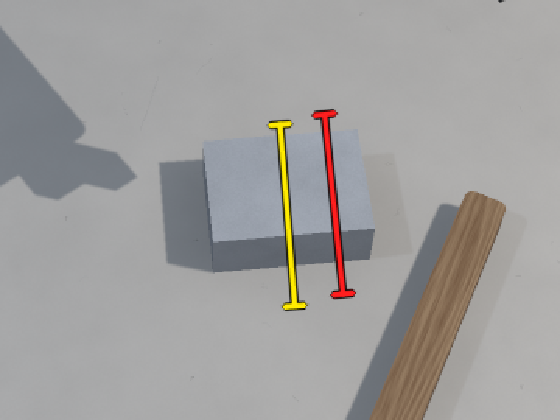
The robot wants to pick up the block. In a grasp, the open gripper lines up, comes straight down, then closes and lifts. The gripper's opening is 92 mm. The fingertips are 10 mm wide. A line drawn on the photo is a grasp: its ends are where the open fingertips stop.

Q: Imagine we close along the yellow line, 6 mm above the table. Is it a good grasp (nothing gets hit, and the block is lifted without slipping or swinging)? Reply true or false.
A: true
